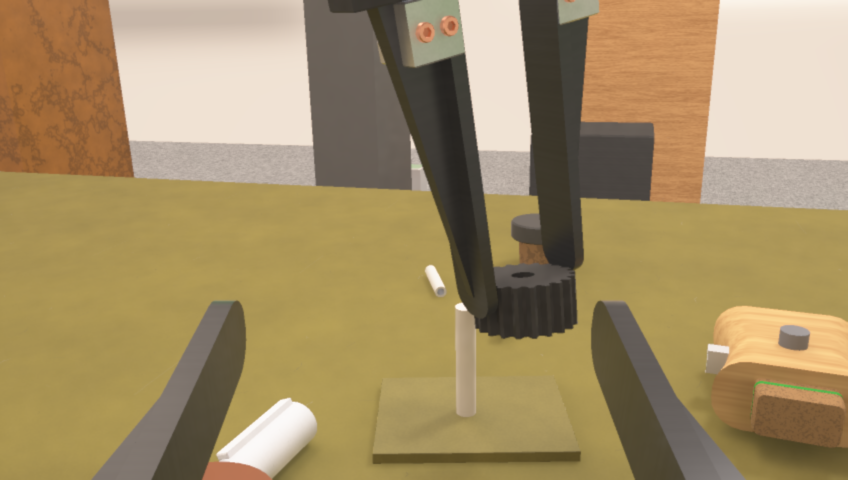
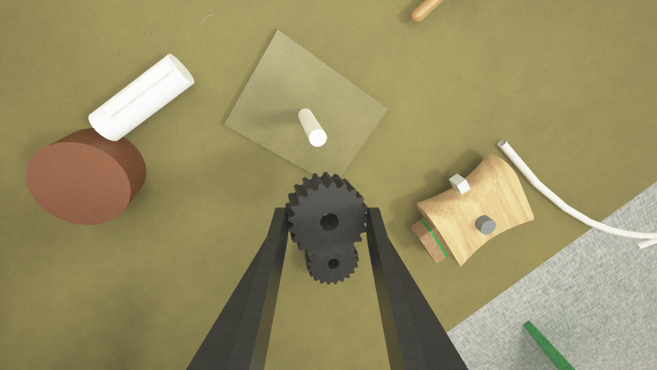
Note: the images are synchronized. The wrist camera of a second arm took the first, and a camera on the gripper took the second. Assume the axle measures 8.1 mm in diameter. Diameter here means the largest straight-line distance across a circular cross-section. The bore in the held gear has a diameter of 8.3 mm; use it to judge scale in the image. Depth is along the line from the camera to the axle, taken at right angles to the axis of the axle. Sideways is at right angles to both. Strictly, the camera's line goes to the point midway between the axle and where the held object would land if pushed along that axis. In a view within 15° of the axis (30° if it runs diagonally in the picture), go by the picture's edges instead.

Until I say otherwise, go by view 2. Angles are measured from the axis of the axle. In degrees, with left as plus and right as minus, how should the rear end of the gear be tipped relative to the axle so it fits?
+3°

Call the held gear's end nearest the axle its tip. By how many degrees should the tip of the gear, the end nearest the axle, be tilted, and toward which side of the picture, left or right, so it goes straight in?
3° to the right

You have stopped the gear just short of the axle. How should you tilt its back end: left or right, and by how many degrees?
Left, 3°

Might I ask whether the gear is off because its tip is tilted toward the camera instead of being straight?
No

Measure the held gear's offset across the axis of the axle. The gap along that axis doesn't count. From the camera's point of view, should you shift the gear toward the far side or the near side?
The near side
